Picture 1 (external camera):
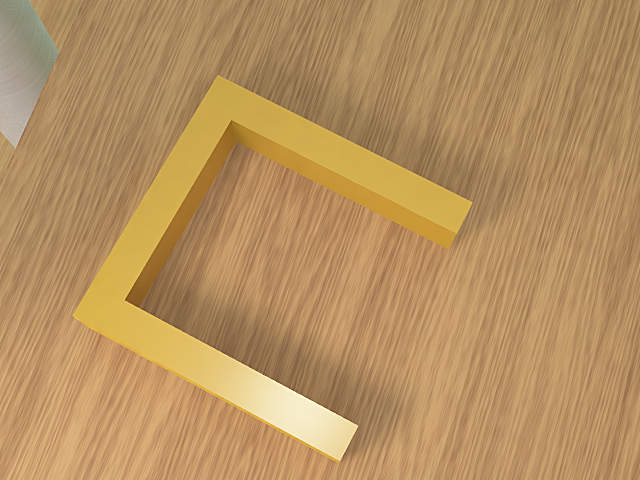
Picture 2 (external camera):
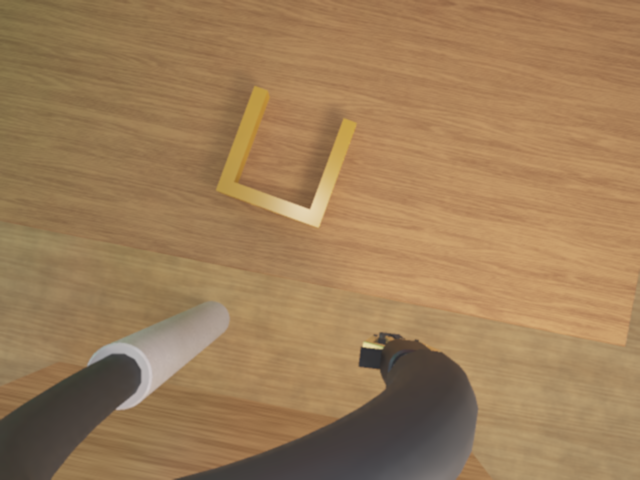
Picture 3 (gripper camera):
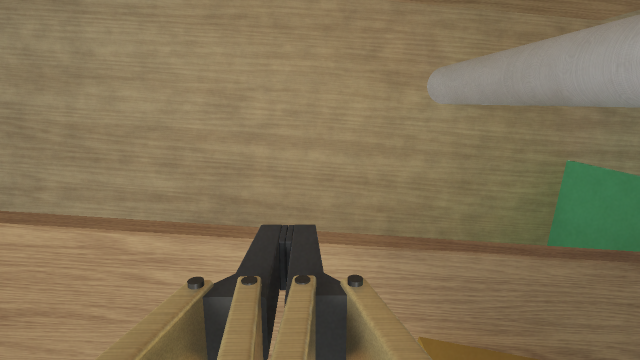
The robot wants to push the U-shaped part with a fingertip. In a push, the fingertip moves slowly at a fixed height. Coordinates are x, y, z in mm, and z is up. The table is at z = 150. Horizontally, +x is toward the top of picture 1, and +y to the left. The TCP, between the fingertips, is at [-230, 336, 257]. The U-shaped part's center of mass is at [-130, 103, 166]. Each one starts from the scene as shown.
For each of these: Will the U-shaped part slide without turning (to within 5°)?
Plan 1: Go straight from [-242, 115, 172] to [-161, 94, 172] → No
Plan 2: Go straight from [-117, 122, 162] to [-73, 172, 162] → Yes
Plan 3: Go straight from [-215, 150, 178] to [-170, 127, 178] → Yes
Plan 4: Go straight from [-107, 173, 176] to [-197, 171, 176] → No
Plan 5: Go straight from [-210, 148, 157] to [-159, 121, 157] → Yes
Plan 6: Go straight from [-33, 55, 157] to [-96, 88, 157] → Yes
